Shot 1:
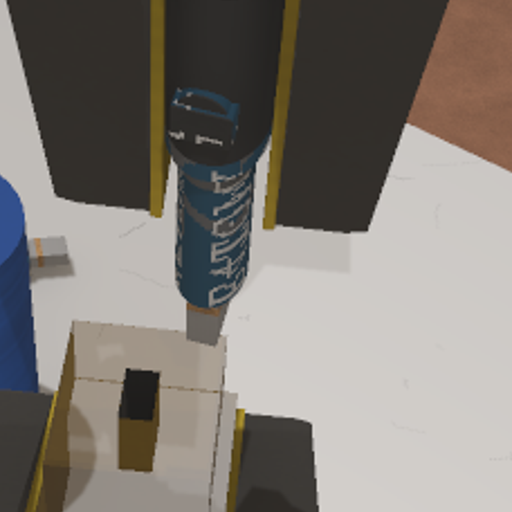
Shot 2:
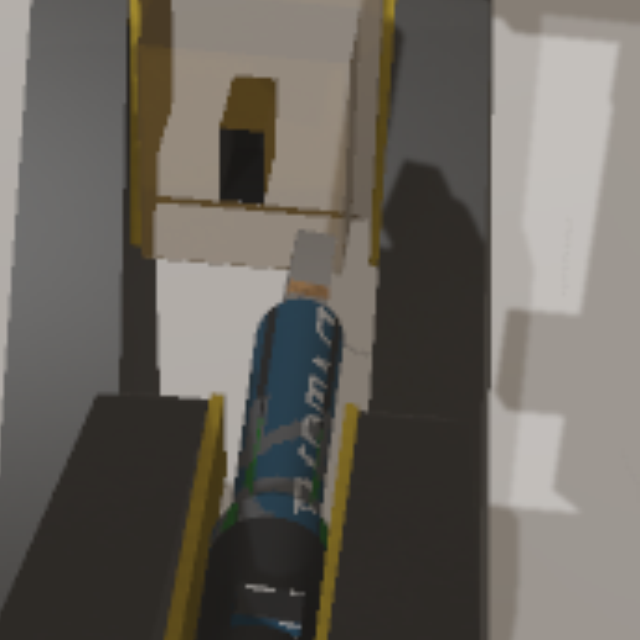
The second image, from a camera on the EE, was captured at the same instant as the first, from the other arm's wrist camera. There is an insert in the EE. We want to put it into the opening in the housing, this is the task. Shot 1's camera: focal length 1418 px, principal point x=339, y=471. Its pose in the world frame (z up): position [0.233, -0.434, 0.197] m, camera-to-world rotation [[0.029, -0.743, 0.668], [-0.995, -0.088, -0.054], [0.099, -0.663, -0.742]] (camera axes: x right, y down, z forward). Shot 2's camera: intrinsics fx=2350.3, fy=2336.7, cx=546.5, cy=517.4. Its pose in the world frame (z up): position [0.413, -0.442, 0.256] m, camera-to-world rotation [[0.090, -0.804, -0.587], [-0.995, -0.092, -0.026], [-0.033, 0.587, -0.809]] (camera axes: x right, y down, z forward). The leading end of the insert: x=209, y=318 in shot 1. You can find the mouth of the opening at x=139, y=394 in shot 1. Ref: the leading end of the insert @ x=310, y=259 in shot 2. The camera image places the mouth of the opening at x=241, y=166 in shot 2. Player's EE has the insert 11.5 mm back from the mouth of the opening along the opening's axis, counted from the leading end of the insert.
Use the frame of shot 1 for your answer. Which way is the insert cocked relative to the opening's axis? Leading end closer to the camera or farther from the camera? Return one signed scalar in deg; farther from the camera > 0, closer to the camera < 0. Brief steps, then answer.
Leading end at x=209, y=318
30 mm back along its center line: x=221, y=90
If it were straight, that would be at x=224, y=34
The difference has a component of 49.5 px closer to the camera
At about 8.47 px/mm, that's 49.5 / 8.47 = 5.8 mm
Its back end leans asin(5.8 / 30) = 11° that way, so its leading end points farther from the camera
Answer: 11

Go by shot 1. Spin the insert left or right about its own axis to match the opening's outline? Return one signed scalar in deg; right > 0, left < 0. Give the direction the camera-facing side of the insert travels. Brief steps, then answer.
Across its leading end, its midline runs from x=194, y=314 to x=224, y=321
Matched to the opening, that would run from x=193, y=316 to x=224, y=319
So it's rolled about 9° left
Answer: 9

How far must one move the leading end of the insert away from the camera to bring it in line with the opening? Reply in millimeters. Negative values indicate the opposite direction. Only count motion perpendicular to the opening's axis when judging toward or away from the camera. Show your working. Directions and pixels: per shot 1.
Shot 1: leading end at x=209, y=318, opening at x=139, y=394
Shot 2: leading end at x=310, y=259, opening at x=241, y=166
Let g be the gap along the axis, d the offset away from shot 1's camera, and s the offset to the right in shot 1
s ≈ 6.3 mm
In shot 1 it looks 6.9 mm out along the axis: 0.65 g + 0.76 d - 0.03 s = 6.9
In shot 2 it looks 5.2 mm out along the axis: 0.53 g - 0.81 d - 0.24 s = 5.2
Solving: g = 11.7 mm, d = -0.7 mm
Answer: 0.7

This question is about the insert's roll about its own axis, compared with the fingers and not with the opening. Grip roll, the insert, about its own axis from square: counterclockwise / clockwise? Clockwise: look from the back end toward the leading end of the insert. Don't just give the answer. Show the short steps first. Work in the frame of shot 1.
Across its leading end, its midline runs from x=194, y=314 to x=224, y=321
Square in the fingers, that would run from x=193, y=316 to x=224, y=319
So it's rolled about 9° clockwise
Answer: Clockwise

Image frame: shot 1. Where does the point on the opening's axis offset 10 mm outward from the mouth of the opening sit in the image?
x=138, y=322

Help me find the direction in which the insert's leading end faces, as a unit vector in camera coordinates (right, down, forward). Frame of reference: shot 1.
[-0.11, 0.45, 0.89]

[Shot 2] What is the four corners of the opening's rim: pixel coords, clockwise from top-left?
x=219, y=127, x=264, y=131, x=263, y=204, x=219, y=200

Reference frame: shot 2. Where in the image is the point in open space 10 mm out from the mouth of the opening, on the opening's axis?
x=224, y=239

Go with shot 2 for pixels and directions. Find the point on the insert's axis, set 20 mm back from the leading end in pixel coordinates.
x=281, y=473

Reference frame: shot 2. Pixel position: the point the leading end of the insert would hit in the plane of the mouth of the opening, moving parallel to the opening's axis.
x=326, y=174

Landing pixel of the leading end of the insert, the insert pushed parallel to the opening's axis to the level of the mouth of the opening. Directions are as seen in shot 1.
x=204, y=401
